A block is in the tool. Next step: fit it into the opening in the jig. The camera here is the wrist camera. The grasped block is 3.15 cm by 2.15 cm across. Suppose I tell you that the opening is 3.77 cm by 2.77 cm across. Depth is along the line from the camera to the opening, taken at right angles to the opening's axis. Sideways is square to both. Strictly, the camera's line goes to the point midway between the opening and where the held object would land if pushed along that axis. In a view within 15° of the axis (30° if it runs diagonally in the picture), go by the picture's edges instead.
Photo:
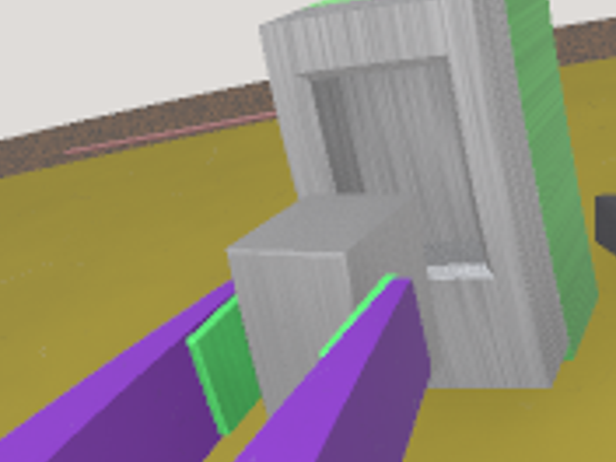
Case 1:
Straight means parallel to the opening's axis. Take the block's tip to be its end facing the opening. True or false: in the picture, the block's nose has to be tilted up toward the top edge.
True
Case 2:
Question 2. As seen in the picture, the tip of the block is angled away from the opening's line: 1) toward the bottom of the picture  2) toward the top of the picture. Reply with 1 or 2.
1
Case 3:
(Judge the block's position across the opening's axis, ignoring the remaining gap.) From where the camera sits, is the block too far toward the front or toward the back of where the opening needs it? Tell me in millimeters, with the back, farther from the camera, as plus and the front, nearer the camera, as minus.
+11 mm
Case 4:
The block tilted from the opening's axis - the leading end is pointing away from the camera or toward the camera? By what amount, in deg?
3° away
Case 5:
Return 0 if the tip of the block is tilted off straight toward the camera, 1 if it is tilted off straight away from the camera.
1
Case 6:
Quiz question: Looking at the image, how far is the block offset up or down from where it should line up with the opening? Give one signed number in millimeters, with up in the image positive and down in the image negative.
-11 mm
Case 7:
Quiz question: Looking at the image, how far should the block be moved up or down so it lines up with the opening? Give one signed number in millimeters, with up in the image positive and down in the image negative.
+11 mm
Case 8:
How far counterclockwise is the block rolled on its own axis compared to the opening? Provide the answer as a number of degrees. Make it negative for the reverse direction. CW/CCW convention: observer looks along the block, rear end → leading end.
-4
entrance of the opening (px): (391, 176)
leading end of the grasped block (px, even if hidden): (376, 278)
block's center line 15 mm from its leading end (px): (339, 313)
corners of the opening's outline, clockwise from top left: (304, 83), (439, 67), (481, 268), (352, 273)
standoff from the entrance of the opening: 10 mm
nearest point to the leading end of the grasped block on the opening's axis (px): (367, 197)
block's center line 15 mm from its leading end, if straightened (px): (340, 319)
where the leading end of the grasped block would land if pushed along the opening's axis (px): (397, 253)
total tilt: 4°
